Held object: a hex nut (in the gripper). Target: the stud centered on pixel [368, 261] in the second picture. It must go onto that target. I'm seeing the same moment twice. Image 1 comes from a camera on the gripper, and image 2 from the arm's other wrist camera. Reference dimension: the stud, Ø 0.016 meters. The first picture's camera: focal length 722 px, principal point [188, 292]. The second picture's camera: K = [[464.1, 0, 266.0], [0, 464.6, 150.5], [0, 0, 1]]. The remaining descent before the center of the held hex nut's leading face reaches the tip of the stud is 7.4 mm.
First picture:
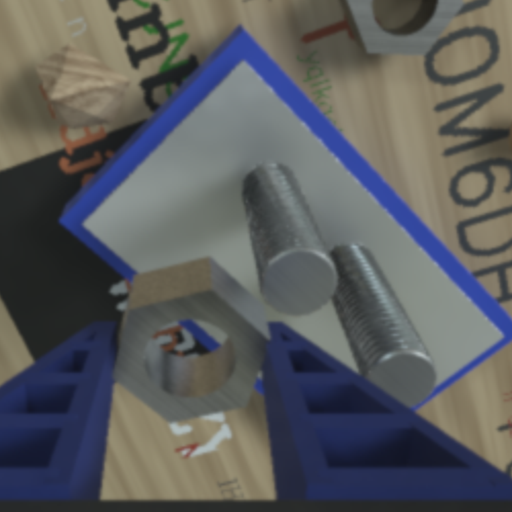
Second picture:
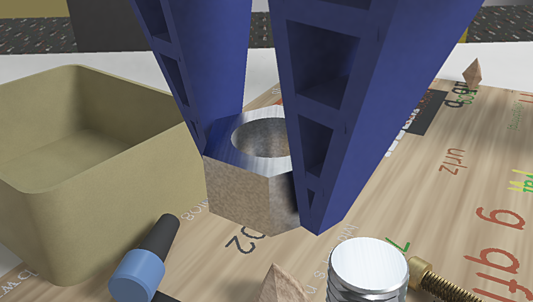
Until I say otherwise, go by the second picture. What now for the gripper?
Shift the hex nut 19.6 mm right and 11.3 mm toward the camera. Then slide it straight on.
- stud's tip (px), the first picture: [299, 283]
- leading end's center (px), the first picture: [189, 321]
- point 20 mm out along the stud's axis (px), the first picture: [314, 333]
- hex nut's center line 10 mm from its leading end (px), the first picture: [190, 349]
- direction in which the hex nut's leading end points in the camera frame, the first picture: [0.00, -0.47, 0.88]
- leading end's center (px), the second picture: [274, 192]
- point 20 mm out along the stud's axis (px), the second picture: [378, 175]
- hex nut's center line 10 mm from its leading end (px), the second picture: [273, 151]
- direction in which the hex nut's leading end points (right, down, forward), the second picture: [0.03, 0.86, 0.51]
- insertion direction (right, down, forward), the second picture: [0.02, 0.87, 0.50]
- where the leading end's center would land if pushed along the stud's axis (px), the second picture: [275, 219]
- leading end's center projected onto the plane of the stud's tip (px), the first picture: [189, 304]
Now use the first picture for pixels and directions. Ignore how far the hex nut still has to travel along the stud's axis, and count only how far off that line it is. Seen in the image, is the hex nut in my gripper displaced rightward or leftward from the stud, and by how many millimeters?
Leftward, 22.6 mm
